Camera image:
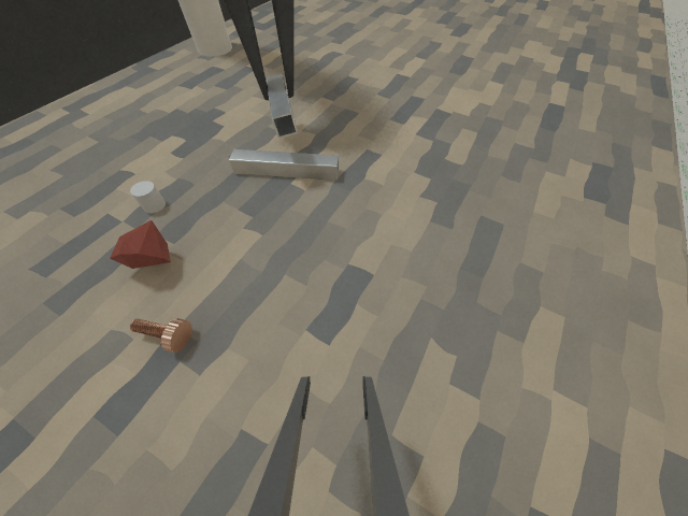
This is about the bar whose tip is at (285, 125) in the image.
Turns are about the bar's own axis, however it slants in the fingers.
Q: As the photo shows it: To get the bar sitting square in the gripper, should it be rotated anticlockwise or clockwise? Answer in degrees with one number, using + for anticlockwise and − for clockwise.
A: -7
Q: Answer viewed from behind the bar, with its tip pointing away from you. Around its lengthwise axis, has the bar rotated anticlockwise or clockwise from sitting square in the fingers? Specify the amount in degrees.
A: Clockwise, 7 degrees
